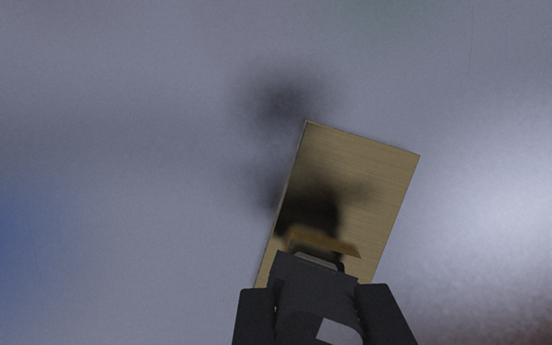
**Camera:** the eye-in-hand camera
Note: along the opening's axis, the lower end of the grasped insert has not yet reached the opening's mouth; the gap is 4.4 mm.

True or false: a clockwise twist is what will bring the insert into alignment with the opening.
False

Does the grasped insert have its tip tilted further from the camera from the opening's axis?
Yes

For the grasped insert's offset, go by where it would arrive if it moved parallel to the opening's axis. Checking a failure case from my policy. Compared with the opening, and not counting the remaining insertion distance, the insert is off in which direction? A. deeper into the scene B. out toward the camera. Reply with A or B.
B

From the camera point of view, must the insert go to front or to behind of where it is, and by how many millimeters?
To behind, 3 mm

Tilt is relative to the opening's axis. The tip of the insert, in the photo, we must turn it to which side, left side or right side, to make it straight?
left

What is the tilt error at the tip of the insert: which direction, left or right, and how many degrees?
Right, 2.4°

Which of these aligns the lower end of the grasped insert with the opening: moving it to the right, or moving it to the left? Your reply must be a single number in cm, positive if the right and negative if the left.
0.3

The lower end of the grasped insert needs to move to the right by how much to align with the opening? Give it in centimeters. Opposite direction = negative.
0.3
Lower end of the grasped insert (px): (312, 267)
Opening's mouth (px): (321, 267)
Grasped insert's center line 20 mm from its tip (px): (314, 293)
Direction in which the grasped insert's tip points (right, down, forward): [0.08, -0.14, 0.99]
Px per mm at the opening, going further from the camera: 2.4
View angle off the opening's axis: 27.1°
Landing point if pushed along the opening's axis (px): (312, 262)
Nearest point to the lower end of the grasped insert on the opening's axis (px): (322, 273)
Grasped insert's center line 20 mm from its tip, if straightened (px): (317, 296)
